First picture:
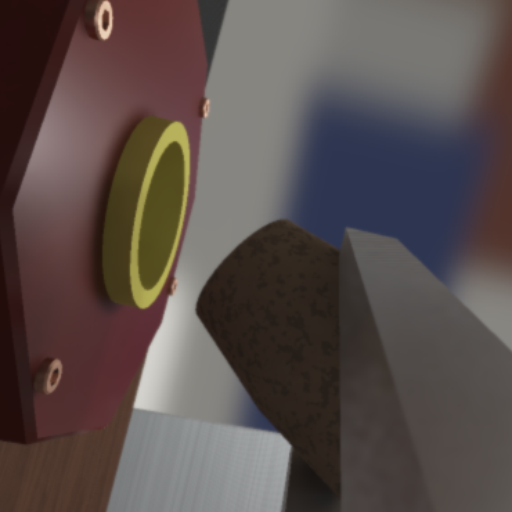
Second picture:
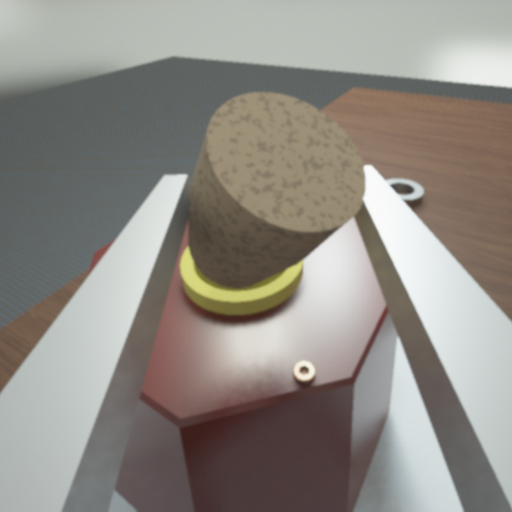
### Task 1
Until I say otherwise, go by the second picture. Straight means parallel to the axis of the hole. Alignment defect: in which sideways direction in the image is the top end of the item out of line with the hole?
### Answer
Right
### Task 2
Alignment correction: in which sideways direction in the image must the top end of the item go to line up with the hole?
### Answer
Left
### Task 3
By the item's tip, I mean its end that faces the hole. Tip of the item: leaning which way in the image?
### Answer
Left
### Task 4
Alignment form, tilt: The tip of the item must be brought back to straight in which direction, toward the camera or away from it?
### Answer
The tip must be brought back 29° toward the camera.
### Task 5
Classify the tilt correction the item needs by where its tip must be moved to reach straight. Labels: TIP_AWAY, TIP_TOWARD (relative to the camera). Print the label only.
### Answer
TIP_TOWARD
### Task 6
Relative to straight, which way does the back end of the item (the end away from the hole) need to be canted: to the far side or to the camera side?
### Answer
Far side
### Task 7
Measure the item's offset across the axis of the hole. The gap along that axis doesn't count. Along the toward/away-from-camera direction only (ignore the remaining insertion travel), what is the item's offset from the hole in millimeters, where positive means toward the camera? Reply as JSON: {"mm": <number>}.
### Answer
{"mm": 21}
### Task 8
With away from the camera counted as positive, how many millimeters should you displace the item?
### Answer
21 mm
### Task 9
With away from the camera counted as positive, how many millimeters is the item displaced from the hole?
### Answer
-21 mm
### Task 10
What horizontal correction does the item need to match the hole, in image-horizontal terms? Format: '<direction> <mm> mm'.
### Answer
right 2 mm
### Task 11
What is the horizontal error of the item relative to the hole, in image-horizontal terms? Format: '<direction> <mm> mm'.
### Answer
left 2 mm
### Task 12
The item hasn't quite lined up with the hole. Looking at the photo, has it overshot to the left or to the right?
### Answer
It has overshot to the left.
